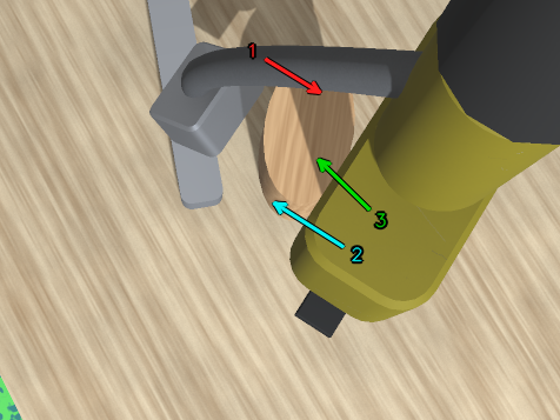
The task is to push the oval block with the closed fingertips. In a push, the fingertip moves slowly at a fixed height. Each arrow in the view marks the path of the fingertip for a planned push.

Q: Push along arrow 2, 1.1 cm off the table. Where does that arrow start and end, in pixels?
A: From (342, 246) to (275, 203)

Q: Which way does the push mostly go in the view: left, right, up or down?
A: left

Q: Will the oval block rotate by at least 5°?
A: Yes
